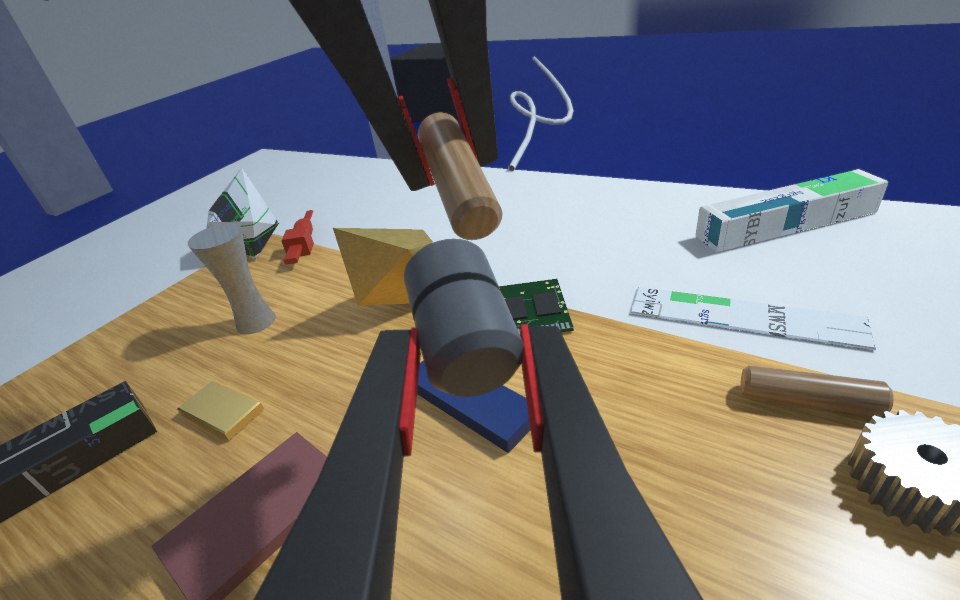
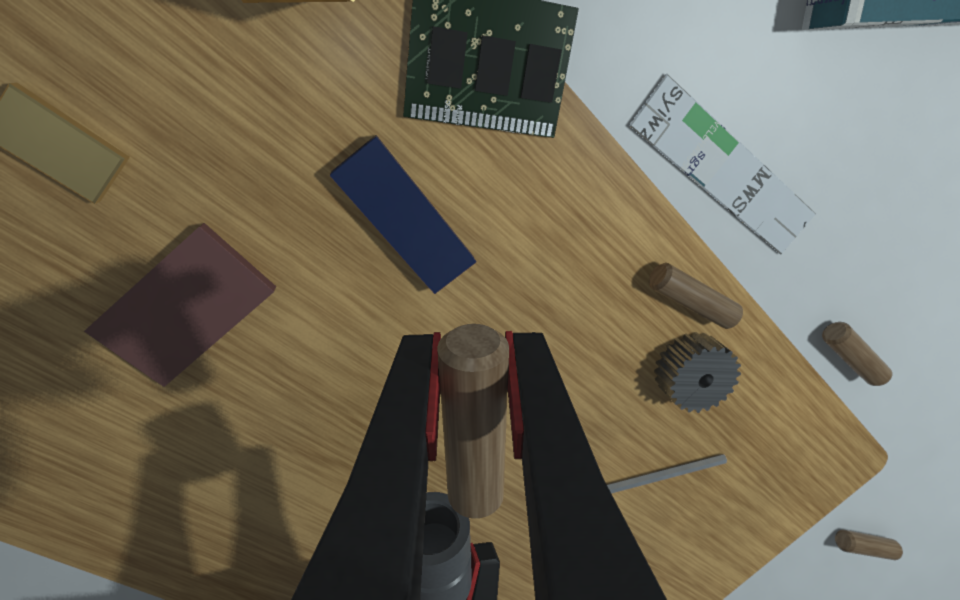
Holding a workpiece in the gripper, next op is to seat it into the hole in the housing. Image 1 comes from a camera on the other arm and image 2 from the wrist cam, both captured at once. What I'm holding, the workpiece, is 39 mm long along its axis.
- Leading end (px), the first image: (478, 223)
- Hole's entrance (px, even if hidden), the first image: (446, 272)
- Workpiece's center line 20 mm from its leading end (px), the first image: (455, 171)
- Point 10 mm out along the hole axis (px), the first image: (435, 240)
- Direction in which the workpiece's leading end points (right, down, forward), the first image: [0.26, 0.69, -0.67]
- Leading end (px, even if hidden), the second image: (475, 496)
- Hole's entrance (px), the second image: (430, 526)
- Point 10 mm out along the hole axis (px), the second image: (427, 497)
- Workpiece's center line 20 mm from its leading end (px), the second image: (474, 427)
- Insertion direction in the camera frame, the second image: [0.01, 0.82, 0.58]
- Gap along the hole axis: 10.1 mm
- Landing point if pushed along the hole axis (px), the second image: (476, 526)
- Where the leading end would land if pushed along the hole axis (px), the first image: (492, 254)

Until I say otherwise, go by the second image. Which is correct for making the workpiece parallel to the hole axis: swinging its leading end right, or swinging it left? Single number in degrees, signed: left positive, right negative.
0

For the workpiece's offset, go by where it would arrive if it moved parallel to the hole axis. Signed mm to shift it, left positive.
9.4 mm
